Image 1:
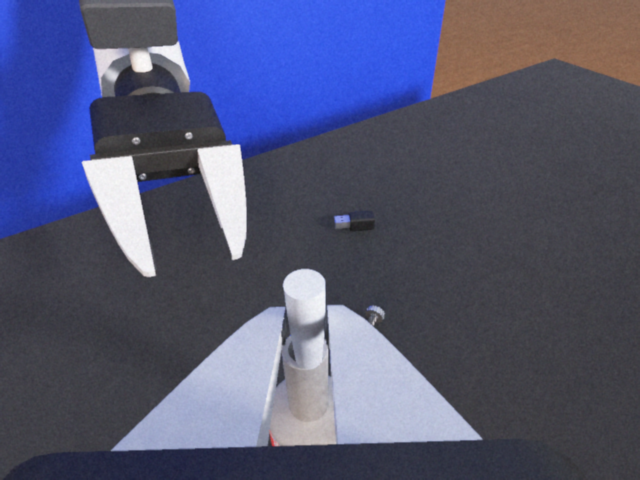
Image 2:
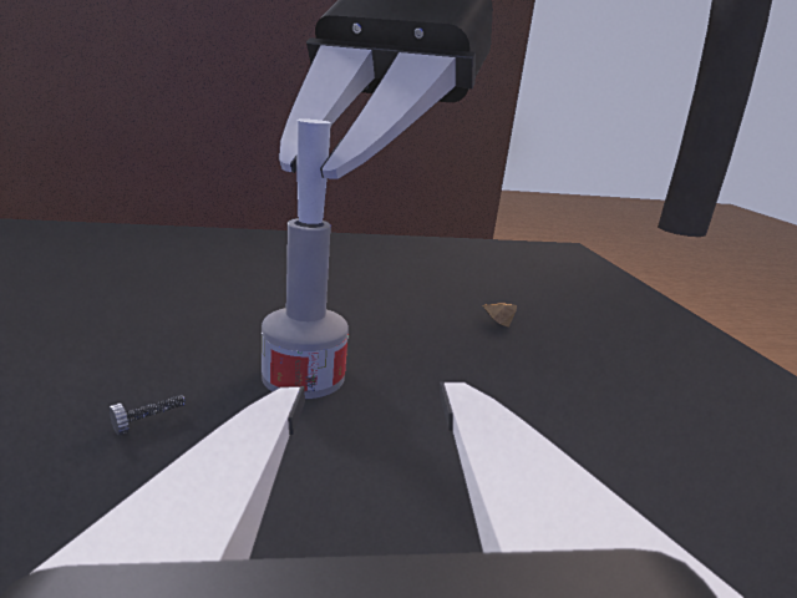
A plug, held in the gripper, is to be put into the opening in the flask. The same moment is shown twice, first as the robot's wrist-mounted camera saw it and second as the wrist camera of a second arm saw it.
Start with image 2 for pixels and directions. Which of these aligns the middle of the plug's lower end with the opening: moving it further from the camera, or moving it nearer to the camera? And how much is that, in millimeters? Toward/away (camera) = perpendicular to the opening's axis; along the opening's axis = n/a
5 mm nearer
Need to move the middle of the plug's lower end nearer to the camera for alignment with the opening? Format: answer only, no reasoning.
yes
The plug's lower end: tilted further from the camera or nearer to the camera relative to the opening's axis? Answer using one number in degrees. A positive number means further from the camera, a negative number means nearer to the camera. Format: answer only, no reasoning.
0
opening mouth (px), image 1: (304, 349)
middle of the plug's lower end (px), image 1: (308, 357)
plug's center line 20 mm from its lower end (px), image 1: (306, 326)
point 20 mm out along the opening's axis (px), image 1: (302, 318)
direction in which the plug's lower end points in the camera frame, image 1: [0.02, 0.75, 0.66]
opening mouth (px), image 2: (309, 223)
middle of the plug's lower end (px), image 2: (310, 220)
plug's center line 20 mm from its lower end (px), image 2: (312, 175)
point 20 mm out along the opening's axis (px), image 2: (311, 178)
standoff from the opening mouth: 0 mm
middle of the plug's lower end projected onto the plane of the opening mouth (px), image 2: (310, 220)
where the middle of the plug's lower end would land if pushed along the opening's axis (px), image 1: (308, 357)
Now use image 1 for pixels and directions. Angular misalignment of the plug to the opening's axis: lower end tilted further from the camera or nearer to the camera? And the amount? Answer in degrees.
1° nearer
